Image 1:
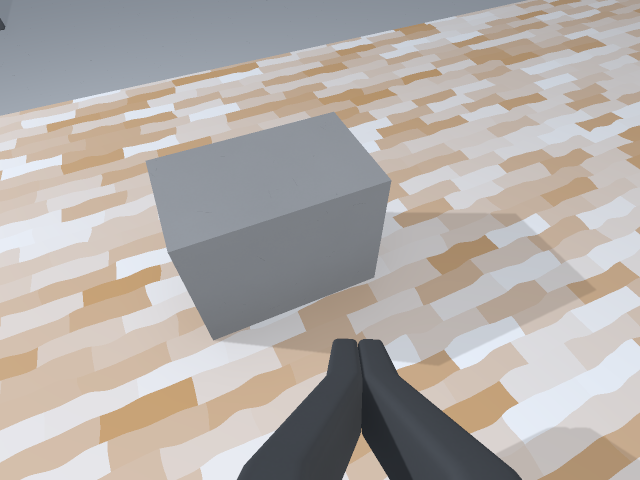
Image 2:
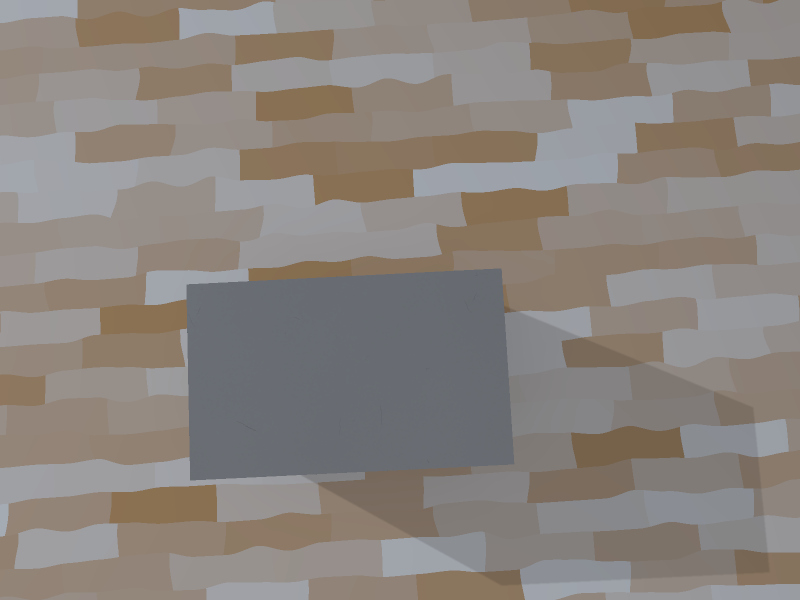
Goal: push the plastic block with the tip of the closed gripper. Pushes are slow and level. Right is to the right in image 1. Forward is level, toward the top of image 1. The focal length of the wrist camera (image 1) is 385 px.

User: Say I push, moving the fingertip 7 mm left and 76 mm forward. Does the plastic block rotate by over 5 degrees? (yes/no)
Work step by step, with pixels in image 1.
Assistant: The push goes from (357, 368) to (332, 208).
In image 1, it goes mostly up.
The center of mass is at (273, 226). Projected to the push's height, it's at (270, 204).
The push's line passes right of the center of mass.
Pushing up, right of the center of mass, turns it counterclockwise.
Answer: yes
